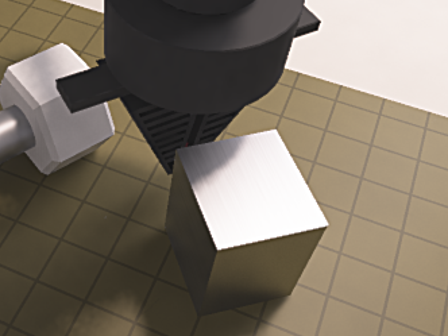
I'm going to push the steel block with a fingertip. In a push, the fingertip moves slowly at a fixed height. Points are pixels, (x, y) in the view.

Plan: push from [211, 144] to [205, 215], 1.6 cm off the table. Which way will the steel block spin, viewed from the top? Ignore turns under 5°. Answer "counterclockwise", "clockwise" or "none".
counterclockwise
